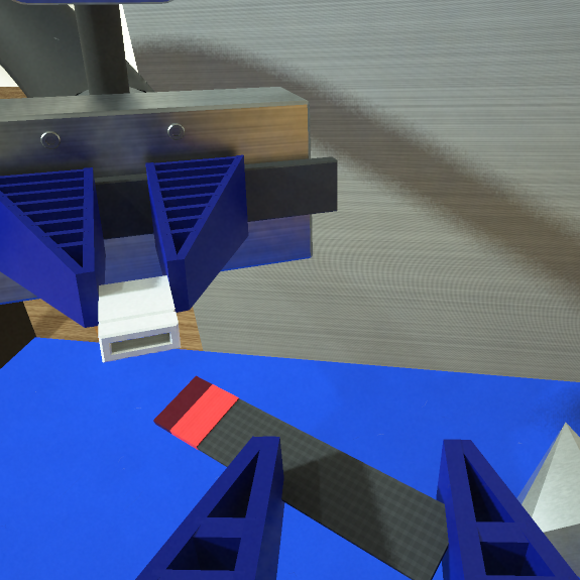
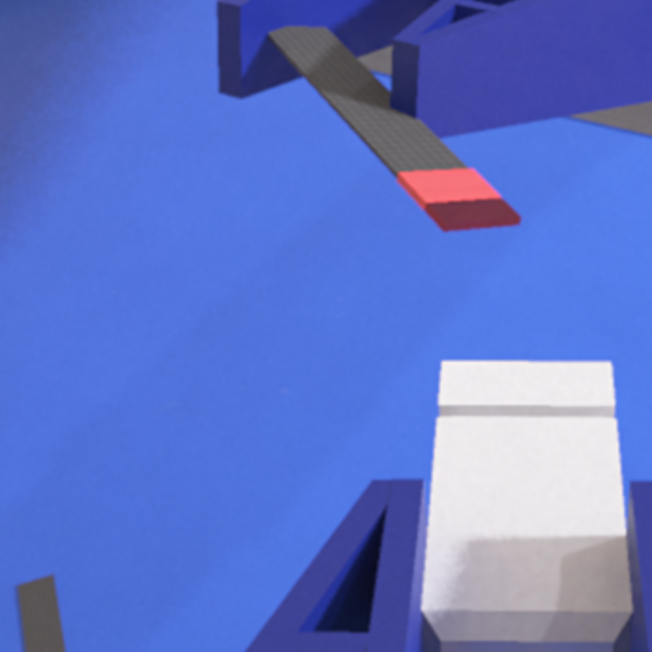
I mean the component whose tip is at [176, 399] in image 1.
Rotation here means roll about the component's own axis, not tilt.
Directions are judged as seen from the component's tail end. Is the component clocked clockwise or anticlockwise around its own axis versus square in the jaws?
anticlockwise
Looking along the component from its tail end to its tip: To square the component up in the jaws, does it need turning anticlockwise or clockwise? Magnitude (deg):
clockwise, 19°
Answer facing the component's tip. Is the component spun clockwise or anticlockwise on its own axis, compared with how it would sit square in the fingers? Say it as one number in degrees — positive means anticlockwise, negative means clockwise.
-19
